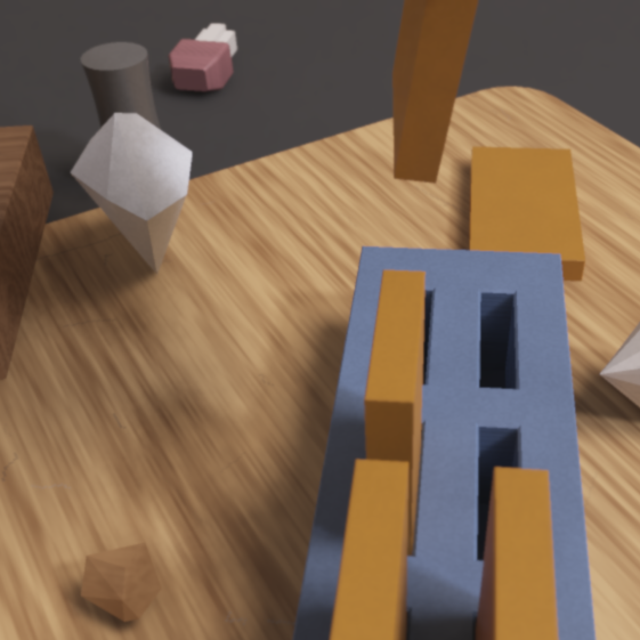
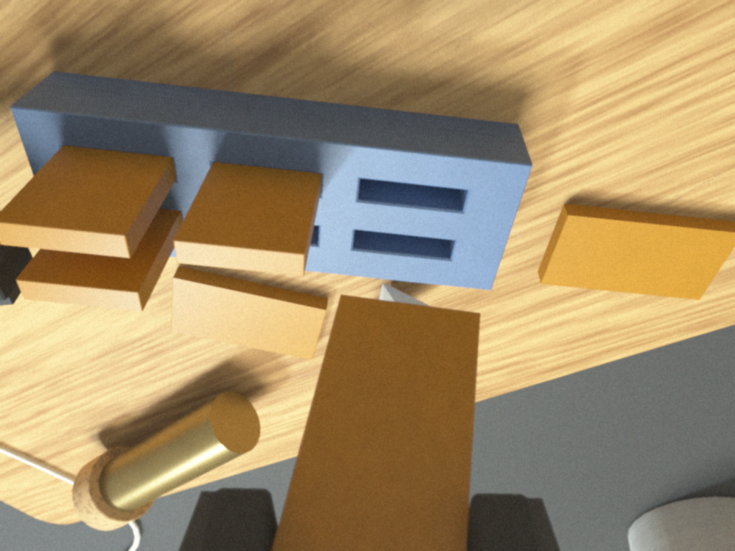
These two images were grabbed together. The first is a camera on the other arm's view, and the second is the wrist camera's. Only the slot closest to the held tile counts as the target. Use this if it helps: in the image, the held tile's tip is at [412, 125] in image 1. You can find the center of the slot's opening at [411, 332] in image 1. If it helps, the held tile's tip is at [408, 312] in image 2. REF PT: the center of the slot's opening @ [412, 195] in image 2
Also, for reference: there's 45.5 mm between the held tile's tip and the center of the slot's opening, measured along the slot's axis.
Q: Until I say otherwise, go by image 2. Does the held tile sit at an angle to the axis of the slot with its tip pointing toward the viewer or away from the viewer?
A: toward
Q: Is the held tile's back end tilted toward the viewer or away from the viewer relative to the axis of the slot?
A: away
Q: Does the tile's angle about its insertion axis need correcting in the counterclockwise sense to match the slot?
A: No.
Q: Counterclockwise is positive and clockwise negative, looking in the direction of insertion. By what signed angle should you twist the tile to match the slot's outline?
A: -5°
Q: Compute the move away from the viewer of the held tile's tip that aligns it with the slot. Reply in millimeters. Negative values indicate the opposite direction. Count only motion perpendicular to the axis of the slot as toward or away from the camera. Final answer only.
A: 0.5
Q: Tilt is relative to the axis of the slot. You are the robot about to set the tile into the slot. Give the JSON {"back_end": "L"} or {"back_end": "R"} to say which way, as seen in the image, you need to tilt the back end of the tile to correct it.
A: {"back_end": "R"}
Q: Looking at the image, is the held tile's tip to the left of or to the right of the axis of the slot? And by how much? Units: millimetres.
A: 1.4 mm left
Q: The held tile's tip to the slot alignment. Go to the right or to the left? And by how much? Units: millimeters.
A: 1.4 mm right
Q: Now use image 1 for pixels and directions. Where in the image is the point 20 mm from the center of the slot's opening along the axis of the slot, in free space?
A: [413, 249]
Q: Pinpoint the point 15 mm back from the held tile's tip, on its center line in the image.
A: [429, 41]
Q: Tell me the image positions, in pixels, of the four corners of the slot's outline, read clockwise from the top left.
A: [399, 286], [432, 288], [425, 382], [388, 381]
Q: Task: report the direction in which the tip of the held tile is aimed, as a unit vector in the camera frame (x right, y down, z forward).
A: [-0.14, 0.61, 0.78]
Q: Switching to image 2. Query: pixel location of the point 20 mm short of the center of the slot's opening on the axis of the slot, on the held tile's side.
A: [413, 240]
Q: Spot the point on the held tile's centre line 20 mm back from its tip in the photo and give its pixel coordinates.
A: [395, 396]
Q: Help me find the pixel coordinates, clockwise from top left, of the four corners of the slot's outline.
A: [359, 178], [468, 190], [463, 212], [357, 200]
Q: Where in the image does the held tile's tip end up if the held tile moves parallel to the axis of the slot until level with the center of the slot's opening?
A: [407, 194]
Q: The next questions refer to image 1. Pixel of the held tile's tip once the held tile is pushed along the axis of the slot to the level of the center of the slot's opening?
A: [410, 336]
